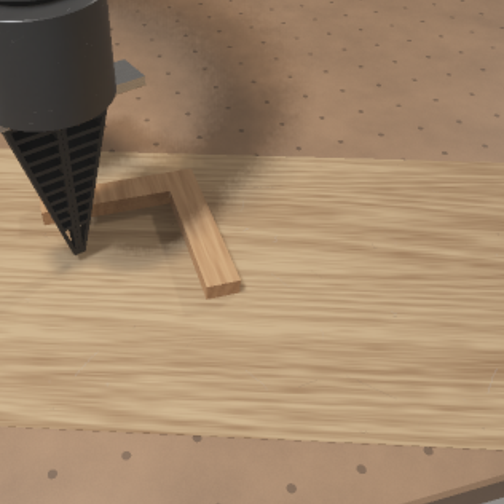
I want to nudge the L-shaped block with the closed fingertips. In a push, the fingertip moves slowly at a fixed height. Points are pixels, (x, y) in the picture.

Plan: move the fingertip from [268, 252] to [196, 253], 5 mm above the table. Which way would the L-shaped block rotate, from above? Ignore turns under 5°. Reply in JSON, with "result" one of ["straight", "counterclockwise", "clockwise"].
{"result": "clockwise"}
